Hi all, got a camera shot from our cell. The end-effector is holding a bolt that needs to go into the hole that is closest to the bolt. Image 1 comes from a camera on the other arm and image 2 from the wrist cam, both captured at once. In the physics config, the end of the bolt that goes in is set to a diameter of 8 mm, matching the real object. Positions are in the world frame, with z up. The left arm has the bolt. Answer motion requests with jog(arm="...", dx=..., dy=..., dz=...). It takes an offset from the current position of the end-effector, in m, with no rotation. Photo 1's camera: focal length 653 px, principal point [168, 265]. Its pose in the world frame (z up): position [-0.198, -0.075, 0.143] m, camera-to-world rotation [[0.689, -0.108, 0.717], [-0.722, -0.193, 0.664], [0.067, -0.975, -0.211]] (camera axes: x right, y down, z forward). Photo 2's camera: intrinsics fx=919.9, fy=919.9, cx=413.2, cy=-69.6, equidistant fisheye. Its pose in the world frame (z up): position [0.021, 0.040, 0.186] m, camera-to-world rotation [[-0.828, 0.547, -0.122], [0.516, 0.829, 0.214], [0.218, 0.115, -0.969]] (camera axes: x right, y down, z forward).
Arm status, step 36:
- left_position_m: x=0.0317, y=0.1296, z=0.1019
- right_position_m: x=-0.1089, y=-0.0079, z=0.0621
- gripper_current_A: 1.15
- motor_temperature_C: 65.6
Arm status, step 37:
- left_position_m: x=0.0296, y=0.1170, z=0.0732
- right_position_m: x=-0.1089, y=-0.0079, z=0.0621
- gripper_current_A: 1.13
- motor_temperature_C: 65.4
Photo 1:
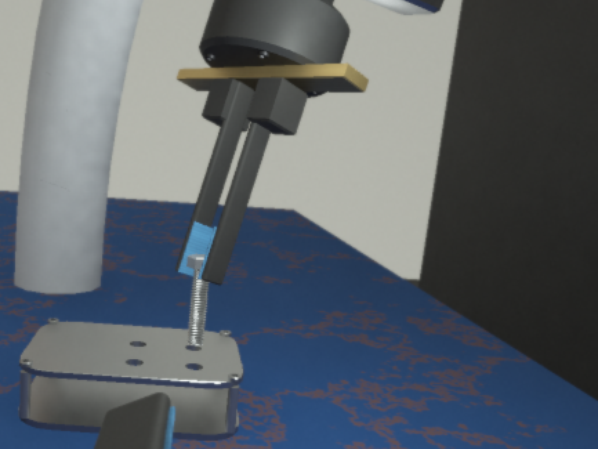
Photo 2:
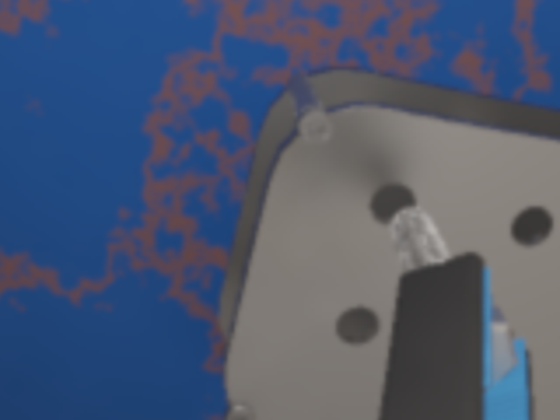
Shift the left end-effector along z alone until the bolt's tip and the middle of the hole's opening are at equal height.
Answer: jog(arm="left", dx=0.0000, dy=0.0000, dz=-0.0120)

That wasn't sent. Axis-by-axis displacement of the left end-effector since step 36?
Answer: x=-0.0021, y=-0.0126, z=-0.0287

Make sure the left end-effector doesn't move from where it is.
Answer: jog(arm="left", dx=0.0000, dy=0.0000, dz=0.0000)
